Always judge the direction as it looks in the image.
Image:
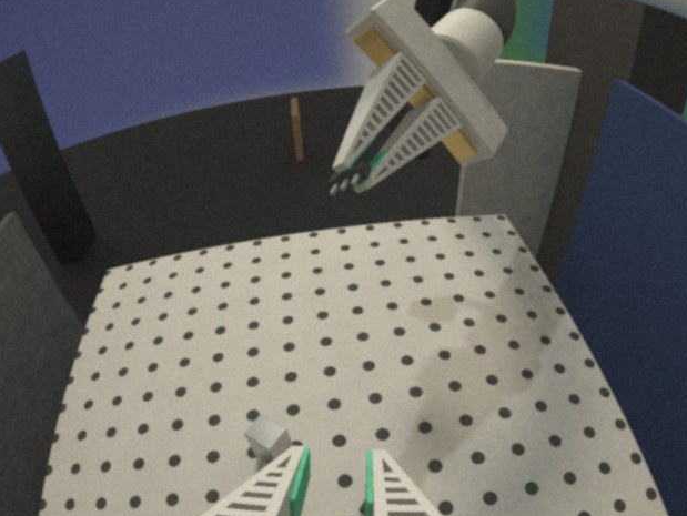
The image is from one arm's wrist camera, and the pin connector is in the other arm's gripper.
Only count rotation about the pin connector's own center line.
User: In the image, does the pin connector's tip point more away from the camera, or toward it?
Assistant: Toward
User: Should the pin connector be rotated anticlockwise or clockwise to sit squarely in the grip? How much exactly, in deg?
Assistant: Anticlockwise, 11.3°
